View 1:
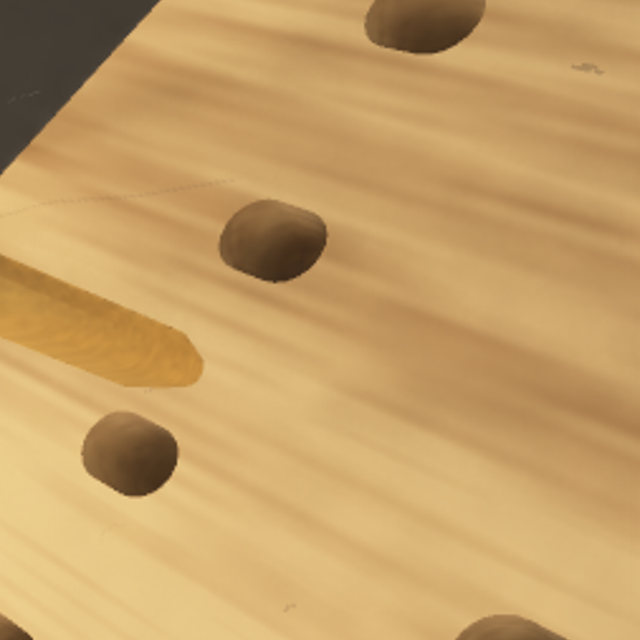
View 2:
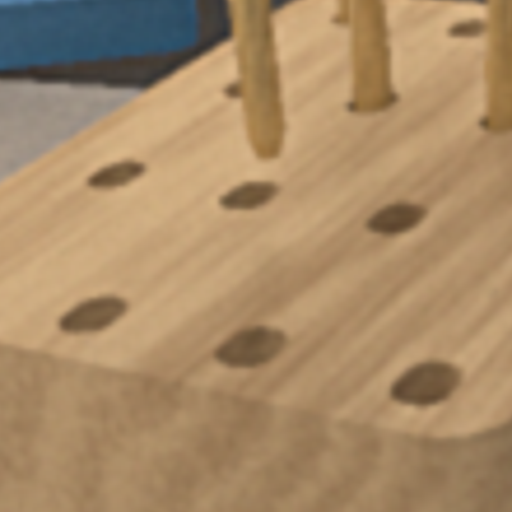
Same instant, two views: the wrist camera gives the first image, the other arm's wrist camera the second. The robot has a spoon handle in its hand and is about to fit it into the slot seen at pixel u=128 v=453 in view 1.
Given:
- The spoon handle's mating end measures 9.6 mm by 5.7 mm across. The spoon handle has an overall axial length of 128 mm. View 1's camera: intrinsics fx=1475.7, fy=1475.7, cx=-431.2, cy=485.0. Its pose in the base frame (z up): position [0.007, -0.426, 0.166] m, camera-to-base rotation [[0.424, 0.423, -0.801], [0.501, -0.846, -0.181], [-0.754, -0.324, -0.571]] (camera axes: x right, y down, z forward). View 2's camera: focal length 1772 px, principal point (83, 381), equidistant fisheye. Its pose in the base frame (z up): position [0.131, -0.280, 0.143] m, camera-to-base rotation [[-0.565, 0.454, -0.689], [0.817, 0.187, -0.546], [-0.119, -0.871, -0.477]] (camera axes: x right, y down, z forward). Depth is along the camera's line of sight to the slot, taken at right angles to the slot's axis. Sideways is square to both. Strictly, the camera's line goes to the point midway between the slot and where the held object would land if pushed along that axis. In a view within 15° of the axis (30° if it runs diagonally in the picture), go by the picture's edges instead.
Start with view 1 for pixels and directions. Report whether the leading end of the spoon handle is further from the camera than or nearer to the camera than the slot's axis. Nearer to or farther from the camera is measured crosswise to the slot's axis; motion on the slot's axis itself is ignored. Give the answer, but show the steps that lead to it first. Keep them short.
View 1: leading end at (180, 370), slot at (128, 453)
View 2: leading end at (269, 157), slot at (250, 195)
Let g be the gap along the axis, d the offset away from view 1's camera, and s the offset downward in view 1
s ≈ -9.9 mm
In view 1 it looks 0.6 mm out along the axis: 0.61 g + 0.79 d + 0.04 s = 0.6
In view 2 it looks 5.7 mm out along the axis: 0.92 g + 0.31 d + 0.23 s = 5.7
Solving: g = 11.1 mm, d = -7.3 mm
Answer: Nearer
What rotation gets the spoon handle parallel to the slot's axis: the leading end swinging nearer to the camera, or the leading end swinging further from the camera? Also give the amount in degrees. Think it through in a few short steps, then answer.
Leading end at (180, 370)
20 mm back along its center line: (28, 308)
If it were straight, that would be at (68, 291)
The difference has a component of 25.4 px further from the camera
At about 7.99 px/mm, that's 25.4 / 7.99 = 3.2 mm
Its tail end leans asin(3.2 / 20) = 9° that way, so its leading end points nearer to the camera
Answer: Further, 9°
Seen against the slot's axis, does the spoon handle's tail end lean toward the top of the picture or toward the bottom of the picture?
Down
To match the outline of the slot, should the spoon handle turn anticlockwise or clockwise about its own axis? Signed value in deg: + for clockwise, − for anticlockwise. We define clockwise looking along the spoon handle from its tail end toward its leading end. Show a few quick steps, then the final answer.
Across its leading end, its midline runs from (176, 387) to (184, 354)
Matched to the slot, that would run from (172, 386) to (188, 355)
So it's rolled about 22° anticlockwise
Answer: 22
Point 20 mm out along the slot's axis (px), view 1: (23, 387)
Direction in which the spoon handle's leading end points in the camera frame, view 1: [0.88, 0.27, 0.39]
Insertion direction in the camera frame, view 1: [0.75, 0.32, 0.57]
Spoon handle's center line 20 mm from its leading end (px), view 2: (253, 30)
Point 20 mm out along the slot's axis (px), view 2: (240, 81)
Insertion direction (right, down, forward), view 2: [0.12, 0.87, 0.48]
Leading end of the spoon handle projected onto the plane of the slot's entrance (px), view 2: (274, 222)
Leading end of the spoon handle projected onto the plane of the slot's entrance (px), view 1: (236, 410)
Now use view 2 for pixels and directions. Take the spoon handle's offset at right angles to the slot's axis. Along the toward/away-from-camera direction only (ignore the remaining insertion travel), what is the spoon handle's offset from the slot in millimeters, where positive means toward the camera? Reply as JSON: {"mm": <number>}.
{"mm": 11.8}
